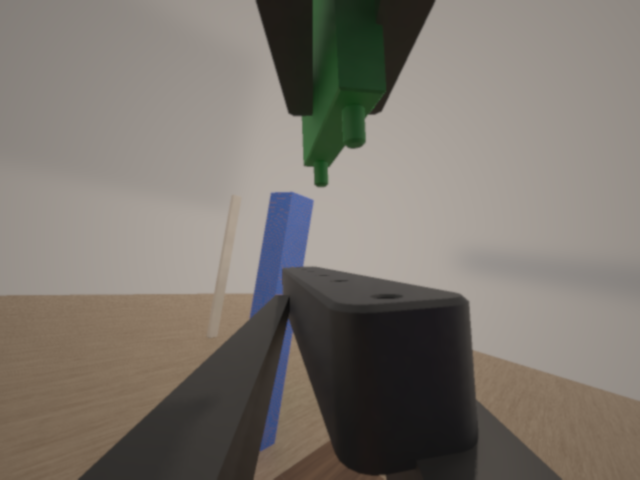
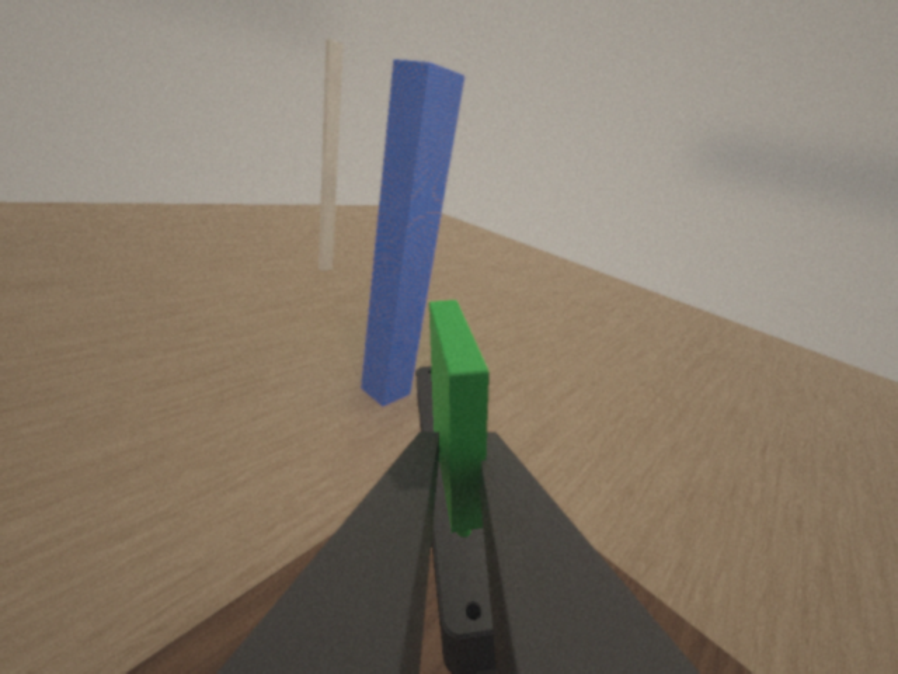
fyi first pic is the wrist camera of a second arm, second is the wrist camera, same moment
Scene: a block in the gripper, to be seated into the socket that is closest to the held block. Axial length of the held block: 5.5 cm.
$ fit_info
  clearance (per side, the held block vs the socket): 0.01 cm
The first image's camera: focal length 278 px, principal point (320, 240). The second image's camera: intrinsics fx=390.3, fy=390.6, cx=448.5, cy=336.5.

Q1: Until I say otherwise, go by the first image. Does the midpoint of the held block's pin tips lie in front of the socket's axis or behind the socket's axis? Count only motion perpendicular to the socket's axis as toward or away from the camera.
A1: Behind
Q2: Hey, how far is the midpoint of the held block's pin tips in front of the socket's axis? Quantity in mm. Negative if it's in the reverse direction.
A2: -5.5
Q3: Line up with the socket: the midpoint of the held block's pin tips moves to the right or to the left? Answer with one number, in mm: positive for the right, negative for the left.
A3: 3.7
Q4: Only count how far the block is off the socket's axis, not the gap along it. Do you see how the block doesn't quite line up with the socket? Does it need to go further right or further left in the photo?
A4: It needs to go further right.
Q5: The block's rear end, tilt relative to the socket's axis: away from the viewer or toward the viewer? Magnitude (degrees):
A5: 0.0°
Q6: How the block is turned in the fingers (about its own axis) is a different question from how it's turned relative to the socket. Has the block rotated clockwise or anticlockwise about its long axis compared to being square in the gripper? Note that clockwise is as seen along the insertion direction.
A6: Anticlockwise
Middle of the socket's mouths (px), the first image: (356, 286)
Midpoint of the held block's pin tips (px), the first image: (334, 170)
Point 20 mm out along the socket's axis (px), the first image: (352, 192)
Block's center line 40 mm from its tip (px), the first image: (327, 9)
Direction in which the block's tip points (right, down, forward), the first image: [0.04, 1.00, -0.06]
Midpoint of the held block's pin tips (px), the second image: (455, 489)
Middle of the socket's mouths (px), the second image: (464, 562)
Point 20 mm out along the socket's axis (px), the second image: (465, 520)
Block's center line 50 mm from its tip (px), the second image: (453, 347)
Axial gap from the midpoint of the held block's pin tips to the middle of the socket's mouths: 26.7 mm
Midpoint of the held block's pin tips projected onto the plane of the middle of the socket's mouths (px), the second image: (455, 545)
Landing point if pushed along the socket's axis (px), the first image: (339, 284)
